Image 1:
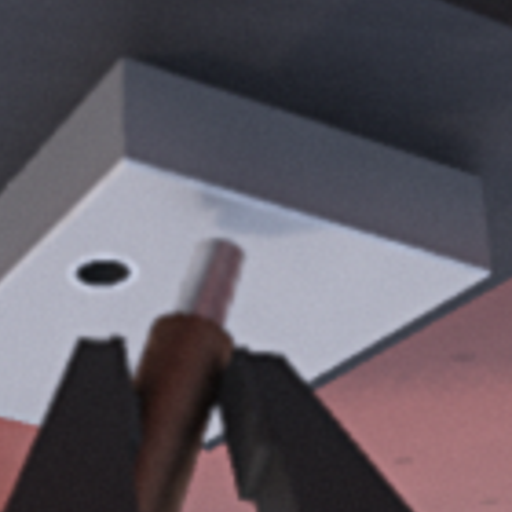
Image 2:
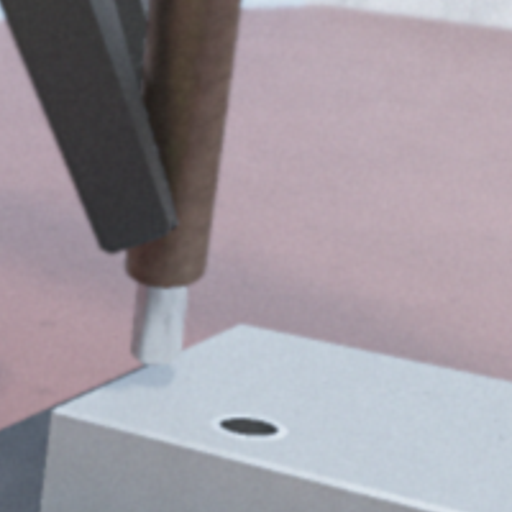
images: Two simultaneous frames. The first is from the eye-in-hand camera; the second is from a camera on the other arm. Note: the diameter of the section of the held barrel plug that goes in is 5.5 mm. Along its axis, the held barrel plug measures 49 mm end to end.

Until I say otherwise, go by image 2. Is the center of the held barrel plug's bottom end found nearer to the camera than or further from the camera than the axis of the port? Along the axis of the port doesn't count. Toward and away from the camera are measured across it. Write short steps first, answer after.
Image 2: tip at (154, 356), port at (248, 427)
Image 1: tip at (222, 248), port at (102, 273)
Let g be the gap along the axis, d the offset away from image 2's camera, and s the offset to the right in image 2
s ≈ -11.1 mm
In image 2 it looks 6.3 mm out along the axis: 0.95 g + 0.3 d + 0.01 s = 6.3
In image 1 it looks 12.1 mm across the axis (right is positive): 0.99 d - 0.13 s = 12.1
Solving: g = 3.3 mm, d = 10.8 mm
Answer: Further

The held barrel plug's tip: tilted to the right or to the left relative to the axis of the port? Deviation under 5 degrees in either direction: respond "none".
none

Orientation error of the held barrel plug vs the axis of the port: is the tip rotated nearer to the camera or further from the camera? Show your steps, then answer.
If it were straight, the held barrel plug would be seen about 74° from end-on
It's seen about 57° from end-on
Its tail end leans 74 - 57 = 17° nearer to the camera, so its tip points further from the camera
Answer: Further
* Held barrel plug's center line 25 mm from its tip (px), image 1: (151, 456)
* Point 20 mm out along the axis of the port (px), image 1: (102, 436)
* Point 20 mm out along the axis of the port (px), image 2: (285, 230)
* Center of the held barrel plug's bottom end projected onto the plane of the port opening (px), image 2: (150, 386)
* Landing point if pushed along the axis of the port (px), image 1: (221, 221)
